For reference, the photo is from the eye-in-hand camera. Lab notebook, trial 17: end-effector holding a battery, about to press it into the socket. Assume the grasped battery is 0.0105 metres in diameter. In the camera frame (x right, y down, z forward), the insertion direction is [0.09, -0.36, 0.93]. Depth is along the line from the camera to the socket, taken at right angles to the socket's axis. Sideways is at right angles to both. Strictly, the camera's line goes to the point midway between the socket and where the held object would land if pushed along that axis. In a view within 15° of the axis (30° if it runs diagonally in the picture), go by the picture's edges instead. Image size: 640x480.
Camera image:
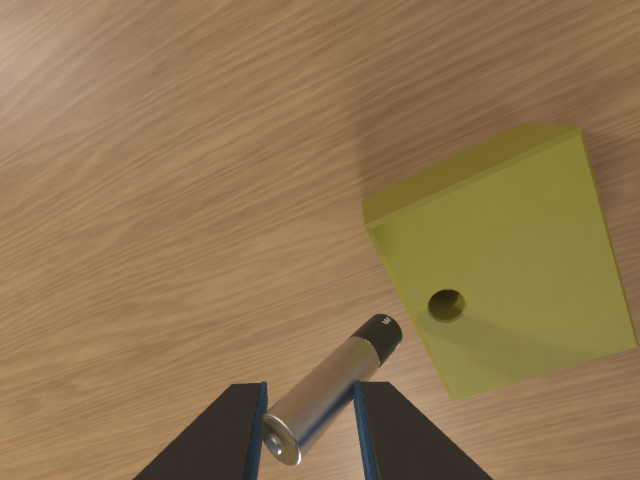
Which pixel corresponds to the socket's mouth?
(447, 306)
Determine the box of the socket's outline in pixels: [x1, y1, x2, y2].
[428, 290, 465, 321]
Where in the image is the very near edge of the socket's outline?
(442, 291)
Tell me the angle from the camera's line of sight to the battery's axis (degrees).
40.1 degrees
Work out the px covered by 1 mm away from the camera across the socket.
2.8
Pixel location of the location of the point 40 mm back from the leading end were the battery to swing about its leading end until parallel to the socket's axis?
(407, 471)
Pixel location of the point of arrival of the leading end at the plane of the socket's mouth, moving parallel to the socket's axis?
(382, 307)
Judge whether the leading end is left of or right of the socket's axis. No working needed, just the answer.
Left
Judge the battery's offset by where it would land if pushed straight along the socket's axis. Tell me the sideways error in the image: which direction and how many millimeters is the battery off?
Left, 19.0 mm
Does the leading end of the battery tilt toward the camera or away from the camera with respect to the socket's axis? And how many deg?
Away, 13.7 degrees
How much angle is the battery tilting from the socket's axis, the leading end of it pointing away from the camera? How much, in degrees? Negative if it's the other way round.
13.7
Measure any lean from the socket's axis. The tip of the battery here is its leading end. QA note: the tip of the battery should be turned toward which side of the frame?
Left
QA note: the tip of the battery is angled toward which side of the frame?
Right
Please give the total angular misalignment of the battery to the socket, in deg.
31.6 degrees
